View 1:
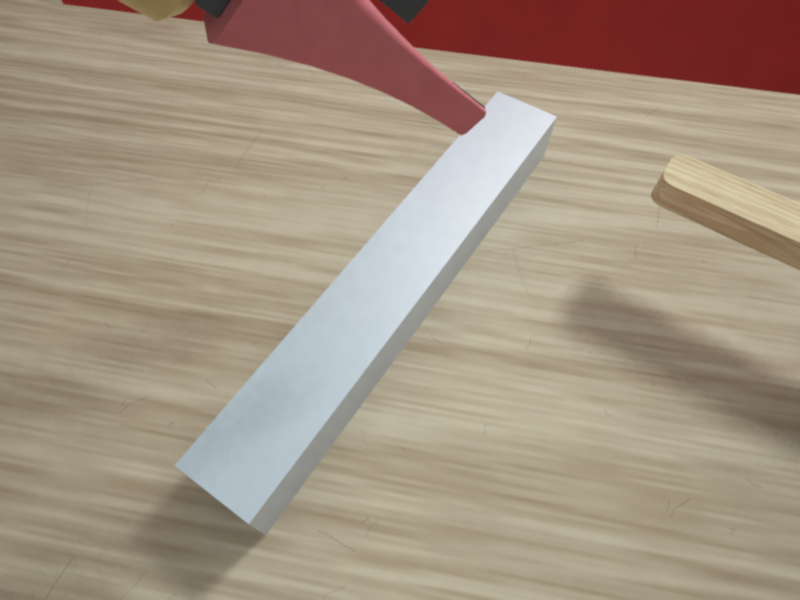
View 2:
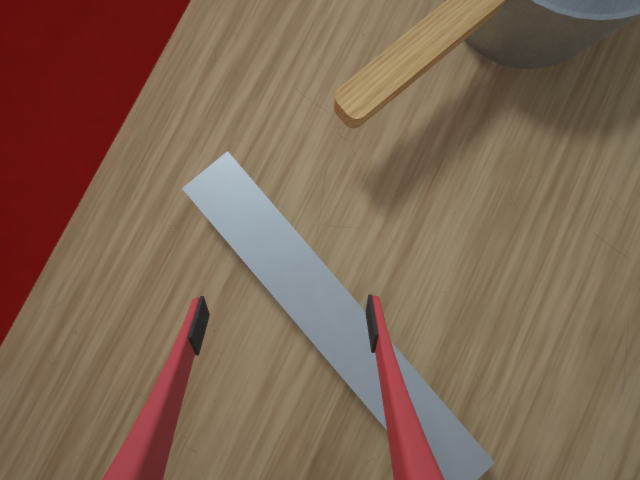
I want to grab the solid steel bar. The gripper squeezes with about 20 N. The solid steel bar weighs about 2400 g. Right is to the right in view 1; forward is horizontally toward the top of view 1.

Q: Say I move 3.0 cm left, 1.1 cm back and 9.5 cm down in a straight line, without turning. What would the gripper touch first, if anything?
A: The solid steel bar
